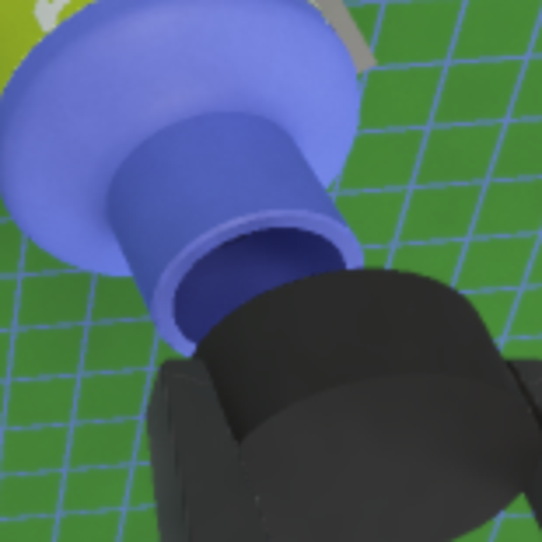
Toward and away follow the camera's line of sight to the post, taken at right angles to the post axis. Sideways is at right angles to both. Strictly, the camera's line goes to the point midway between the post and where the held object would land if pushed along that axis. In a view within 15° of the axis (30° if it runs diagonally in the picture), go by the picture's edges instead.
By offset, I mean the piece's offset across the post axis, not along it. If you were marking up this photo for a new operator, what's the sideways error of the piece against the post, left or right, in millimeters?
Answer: Right, 2.5 mm

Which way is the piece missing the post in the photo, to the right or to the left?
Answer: It's missing it to the right.

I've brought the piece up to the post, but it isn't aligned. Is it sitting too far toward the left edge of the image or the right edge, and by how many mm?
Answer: The right edge, 2.5 mm

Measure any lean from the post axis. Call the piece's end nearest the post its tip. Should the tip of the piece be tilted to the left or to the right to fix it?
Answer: The tip should be tilted to the left.

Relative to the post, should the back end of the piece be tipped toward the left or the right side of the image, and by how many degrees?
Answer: Toward the right side, 5 degrees

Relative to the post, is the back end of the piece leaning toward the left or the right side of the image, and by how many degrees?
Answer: Toward the left side, 5 degrees
